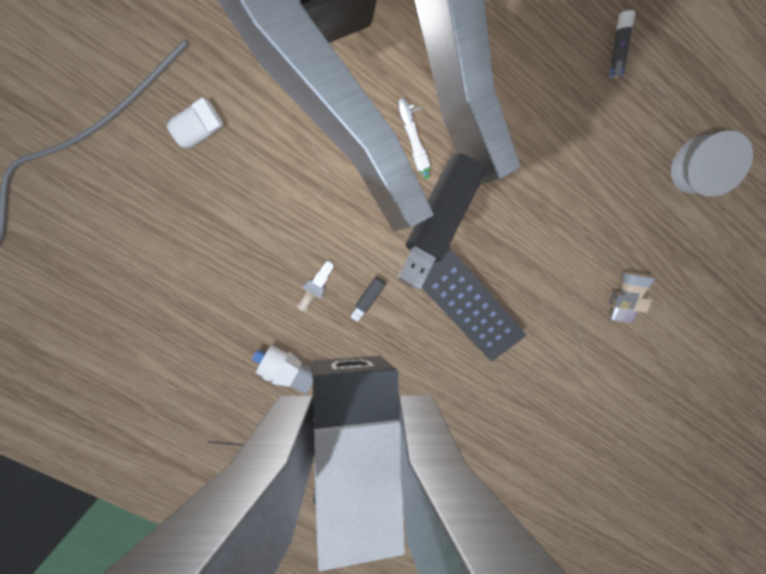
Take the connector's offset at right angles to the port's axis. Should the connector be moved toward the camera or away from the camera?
toward the camera
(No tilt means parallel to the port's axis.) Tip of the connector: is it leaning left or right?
Left.
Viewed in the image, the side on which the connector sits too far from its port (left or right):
Right
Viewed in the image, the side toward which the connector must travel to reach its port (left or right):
Left
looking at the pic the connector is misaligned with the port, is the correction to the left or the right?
to the left
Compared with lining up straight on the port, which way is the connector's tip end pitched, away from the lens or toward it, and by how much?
Toward the lens, 7°
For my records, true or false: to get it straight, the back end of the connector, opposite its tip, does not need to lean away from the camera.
True
